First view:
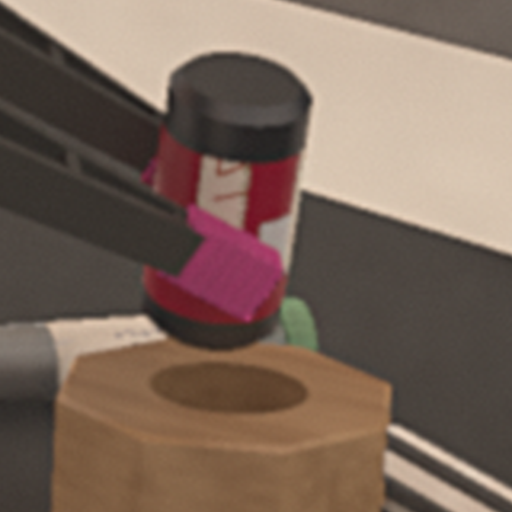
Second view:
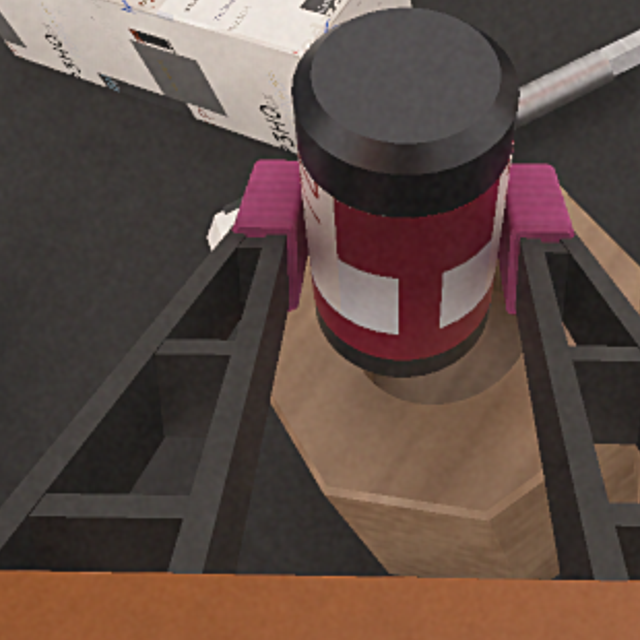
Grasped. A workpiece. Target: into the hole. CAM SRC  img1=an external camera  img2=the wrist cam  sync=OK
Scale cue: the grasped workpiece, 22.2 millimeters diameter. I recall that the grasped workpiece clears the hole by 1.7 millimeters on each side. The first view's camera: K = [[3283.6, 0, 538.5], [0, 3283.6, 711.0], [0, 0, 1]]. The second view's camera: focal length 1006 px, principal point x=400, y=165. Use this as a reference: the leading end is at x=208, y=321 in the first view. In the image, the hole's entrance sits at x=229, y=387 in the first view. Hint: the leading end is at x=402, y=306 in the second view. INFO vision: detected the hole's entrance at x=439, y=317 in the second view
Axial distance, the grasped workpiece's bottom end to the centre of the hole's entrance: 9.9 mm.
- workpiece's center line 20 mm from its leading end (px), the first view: x=224, y=211
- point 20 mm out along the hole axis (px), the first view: x=236, y=266
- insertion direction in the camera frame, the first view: [-0.10, 0.91, 0.40]
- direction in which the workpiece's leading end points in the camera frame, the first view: [-0.18, 0.79, 0.59]
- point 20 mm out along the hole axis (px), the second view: x=408, y=239
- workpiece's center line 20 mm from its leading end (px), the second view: x=403, y=213
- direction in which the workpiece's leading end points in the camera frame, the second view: [-0.01, 0.63, 0.77]
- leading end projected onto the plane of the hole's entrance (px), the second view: x=418, y=342
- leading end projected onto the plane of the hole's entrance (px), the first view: x=205, y=381
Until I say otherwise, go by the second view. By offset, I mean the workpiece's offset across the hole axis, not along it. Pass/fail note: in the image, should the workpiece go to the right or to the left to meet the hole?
To the right
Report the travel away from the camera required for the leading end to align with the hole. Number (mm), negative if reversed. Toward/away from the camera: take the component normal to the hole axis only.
2
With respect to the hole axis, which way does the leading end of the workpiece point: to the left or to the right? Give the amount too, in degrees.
13 degrees left
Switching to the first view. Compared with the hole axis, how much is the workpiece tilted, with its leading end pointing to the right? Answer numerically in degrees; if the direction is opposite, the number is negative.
-4
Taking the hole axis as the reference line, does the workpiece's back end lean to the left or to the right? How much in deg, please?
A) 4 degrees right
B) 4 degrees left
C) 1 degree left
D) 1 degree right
A
